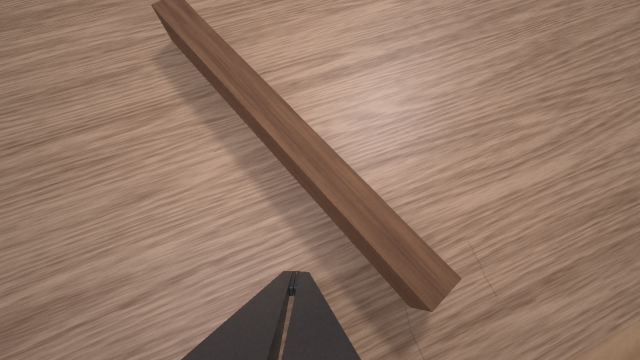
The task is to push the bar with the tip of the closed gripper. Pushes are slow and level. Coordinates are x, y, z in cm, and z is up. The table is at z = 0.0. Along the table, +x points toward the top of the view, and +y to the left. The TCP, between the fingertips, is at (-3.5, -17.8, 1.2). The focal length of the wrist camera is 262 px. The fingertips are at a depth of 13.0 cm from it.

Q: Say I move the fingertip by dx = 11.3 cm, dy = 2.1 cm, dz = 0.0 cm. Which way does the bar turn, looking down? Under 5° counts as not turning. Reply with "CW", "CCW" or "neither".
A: neither
